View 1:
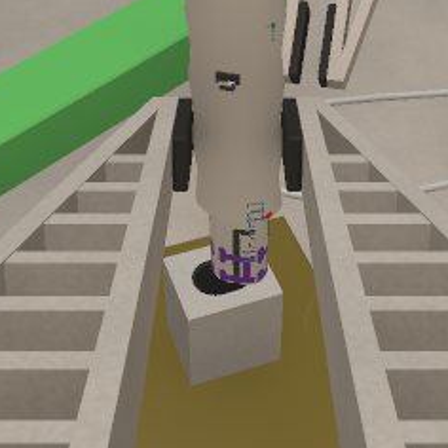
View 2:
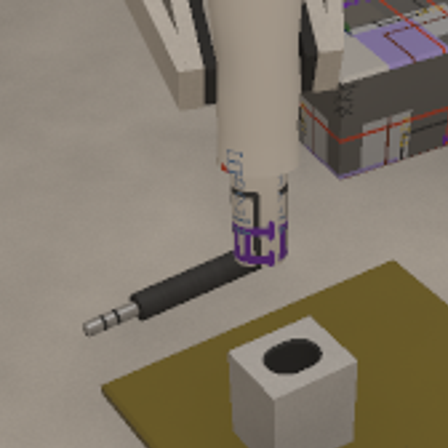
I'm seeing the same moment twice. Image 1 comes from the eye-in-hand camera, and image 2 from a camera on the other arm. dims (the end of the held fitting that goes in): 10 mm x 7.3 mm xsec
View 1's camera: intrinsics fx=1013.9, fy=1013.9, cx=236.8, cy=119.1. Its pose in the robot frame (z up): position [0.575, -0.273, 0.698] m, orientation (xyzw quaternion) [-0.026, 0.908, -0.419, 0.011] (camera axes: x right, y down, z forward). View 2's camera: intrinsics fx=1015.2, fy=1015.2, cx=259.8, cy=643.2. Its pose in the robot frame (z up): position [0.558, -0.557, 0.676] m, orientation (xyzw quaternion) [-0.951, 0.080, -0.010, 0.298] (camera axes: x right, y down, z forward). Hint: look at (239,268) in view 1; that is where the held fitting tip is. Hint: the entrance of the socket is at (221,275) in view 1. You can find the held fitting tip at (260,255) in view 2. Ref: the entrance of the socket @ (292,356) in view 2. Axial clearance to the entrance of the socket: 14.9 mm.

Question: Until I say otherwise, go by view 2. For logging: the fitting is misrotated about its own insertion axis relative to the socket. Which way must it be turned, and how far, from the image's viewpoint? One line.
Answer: counterclockwise 34.0 degrees
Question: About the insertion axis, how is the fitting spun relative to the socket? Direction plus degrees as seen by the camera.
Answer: CW 34.0°
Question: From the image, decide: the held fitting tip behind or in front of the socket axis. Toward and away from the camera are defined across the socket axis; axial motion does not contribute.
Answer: behind
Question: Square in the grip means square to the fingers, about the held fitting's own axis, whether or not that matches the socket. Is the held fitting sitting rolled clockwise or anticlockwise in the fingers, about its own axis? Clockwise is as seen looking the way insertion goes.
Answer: clockwise
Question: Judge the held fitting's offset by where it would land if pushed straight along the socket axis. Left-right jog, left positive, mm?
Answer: -5.7 mm
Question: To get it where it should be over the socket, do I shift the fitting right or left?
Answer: right
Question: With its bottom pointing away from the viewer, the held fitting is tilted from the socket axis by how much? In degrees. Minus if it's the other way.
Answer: -2.0
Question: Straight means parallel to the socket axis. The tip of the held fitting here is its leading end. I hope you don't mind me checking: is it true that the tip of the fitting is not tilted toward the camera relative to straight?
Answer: No
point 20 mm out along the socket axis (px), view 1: (221,202)
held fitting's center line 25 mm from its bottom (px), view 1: (237,168)
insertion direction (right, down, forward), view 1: [0.00, 0.76, 0.65]
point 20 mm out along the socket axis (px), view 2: (292,265)
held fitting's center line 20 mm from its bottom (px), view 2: (258,149)
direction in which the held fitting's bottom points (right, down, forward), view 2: [0.02, 0.60, 0.80]
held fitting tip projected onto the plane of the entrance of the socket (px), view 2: (262,322)
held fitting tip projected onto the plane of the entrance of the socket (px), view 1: (239,321)
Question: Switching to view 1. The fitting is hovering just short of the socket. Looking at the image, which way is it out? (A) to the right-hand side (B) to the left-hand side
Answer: A
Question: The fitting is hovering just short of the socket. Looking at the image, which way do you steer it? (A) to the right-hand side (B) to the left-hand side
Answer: B
